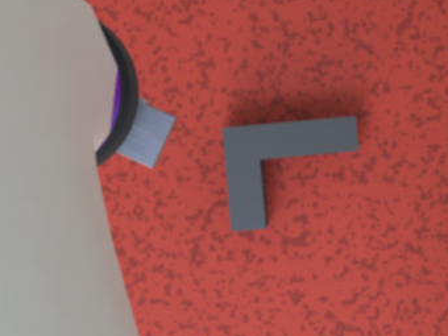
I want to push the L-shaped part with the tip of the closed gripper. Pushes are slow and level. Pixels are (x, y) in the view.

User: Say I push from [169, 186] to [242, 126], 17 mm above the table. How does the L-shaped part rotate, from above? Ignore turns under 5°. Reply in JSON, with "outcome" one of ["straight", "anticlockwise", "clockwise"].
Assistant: {"outcome": "clockwise"}
